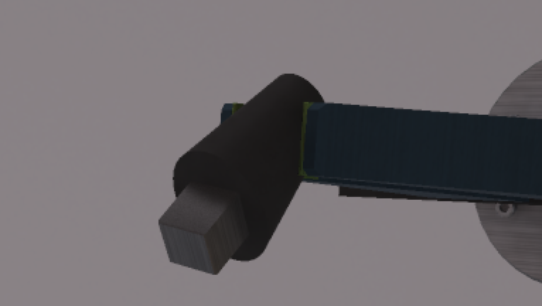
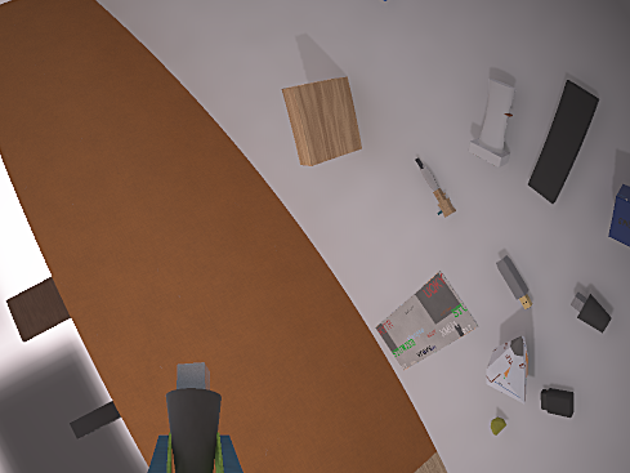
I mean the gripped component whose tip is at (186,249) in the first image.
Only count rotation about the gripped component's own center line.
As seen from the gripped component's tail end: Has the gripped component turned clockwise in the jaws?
No
